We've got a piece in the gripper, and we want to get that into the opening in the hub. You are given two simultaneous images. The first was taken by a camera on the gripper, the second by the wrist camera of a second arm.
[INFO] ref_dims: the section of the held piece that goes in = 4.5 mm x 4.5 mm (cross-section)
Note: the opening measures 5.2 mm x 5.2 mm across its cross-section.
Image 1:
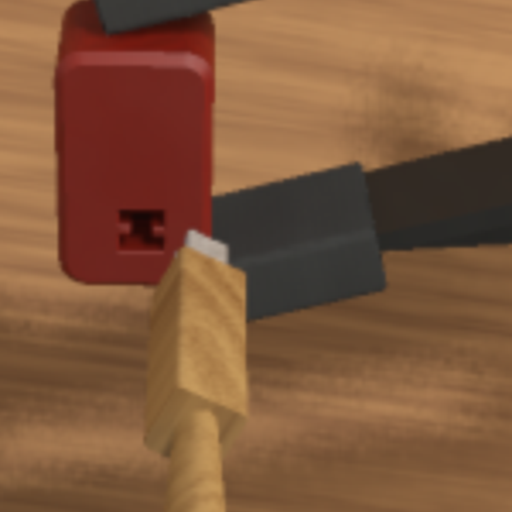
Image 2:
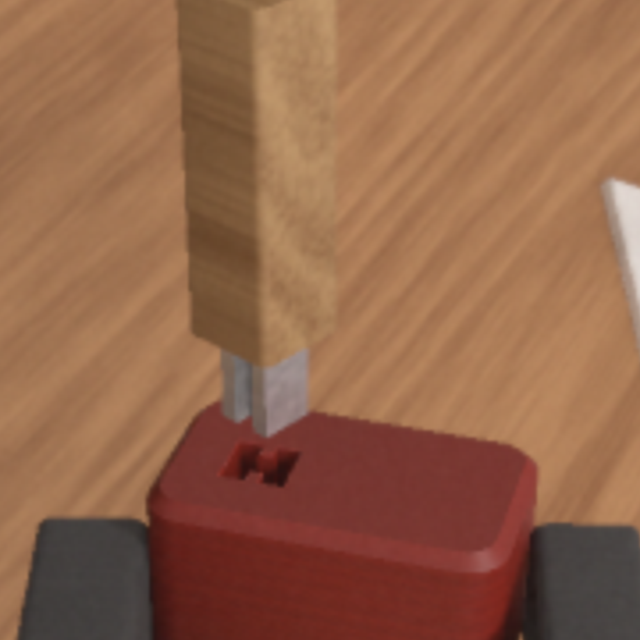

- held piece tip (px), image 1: (198, 252)
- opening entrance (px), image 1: (141, 231)
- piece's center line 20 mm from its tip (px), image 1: (197, 351)
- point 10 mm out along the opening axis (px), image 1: (138, 274)
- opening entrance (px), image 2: (260, 462)
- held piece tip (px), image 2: (265, 415)
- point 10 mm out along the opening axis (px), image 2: (260, 356)
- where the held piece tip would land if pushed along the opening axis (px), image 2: (265, 514)
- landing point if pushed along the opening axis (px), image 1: (199, 213)
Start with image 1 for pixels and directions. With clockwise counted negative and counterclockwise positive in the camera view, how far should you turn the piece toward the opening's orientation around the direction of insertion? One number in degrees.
+26.8°
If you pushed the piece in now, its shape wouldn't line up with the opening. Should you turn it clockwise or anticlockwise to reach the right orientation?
Turn it anticlockwise.
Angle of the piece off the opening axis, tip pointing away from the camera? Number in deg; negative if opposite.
-1.2
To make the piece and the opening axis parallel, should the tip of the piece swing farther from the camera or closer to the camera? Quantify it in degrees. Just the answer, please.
1.2° farther
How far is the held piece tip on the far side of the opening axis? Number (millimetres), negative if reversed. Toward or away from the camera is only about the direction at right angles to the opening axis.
-2.7
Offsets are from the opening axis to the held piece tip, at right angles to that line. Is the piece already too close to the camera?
Yes
